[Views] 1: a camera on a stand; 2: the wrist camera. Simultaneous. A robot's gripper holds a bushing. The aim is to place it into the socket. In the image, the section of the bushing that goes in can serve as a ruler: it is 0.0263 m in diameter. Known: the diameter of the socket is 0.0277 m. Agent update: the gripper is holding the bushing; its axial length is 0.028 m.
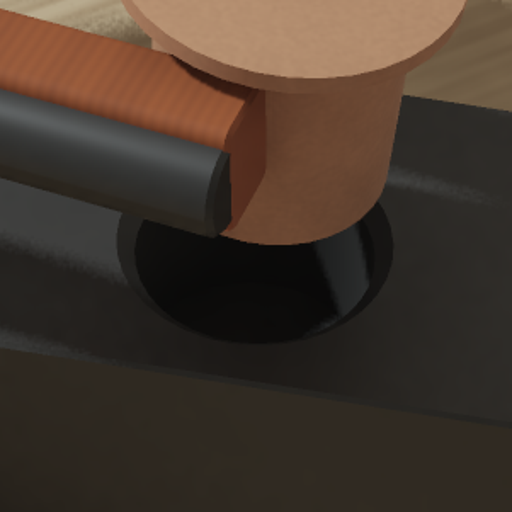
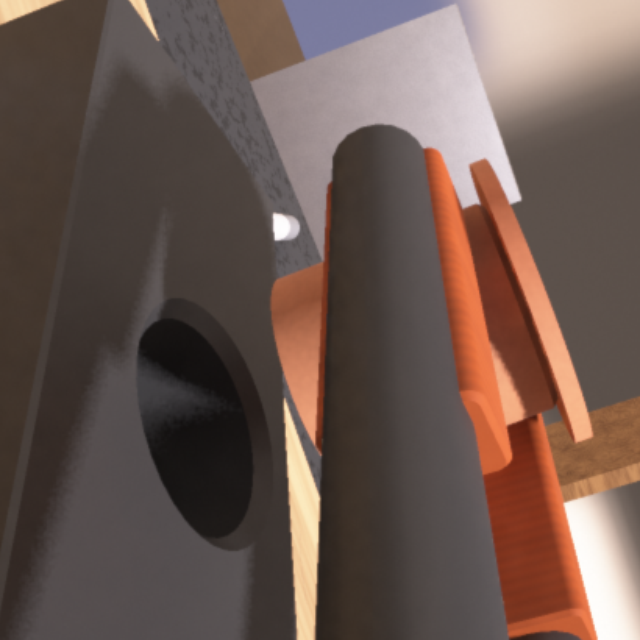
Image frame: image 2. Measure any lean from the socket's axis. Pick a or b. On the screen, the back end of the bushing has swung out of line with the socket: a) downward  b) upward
b
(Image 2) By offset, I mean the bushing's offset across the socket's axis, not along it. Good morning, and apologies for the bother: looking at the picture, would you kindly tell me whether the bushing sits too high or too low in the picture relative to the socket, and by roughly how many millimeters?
Too high, by 0.8 mm
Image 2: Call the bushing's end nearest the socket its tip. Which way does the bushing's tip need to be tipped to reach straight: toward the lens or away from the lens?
Away from the lens, by 3°.
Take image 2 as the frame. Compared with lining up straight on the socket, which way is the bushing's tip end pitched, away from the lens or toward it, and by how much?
Toward the lens, 3°
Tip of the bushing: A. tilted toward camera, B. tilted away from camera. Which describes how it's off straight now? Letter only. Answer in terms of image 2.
A
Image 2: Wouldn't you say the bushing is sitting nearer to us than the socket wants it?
No
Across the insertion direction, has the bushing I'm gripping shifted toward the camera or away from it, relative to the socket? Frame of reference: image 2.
It has shifted away from the camera.
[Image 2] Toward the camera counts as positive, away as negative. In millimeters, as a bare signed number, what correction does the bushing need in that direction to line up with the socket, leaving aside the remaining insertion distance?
0.9
